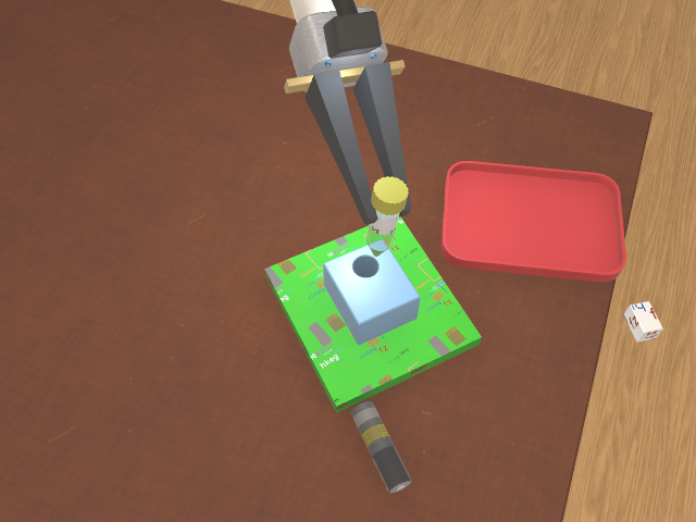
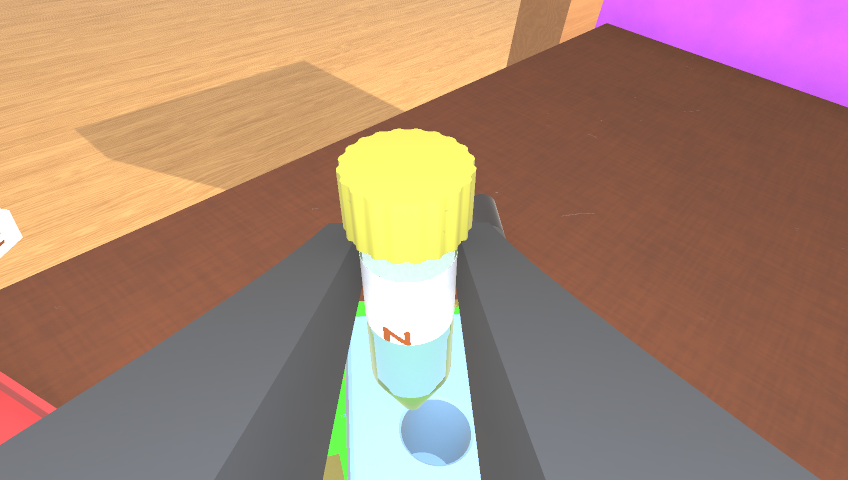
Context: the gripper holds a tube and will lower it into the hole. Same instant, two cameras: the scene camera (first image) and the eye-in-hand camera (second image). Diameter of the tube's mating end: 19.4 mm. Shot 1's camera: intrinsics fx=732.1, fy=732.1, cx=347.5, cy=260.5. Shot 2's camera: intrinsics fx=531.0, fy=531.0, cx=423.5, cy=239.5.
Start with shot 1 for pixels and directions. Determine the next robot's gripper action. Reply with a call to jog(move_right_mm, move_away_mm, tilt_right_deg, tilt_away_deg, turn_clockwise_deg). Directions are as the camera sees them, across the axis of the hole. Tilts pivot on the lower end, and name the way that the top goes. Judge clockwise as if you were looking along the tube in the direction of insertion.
jog(-7.5, -3.2, -6, -3, 0)
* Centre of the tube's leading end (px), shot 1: [376, 254]
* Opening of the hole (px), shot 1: [365, 266]
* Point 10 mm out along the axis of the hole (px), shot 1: [366, 259]
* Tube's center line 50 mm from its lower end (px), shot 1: [385, 213]
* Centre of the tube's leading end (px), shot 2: [412, 402]
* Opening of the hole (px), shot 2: [436, 429]
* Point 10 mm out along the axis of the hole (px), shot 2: [441, 410]
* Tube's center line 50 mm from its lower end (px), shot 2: [408, 268]
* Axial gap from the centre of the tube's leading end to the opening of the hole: 13 mm
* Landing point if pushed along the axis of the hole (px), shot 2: [407, 427]
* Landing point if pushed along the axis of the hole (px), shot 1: [375, 263]
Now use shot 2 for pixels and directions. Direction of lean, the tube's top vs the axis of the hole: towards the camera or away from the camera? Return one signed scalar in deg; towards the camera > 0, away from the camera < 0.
+1
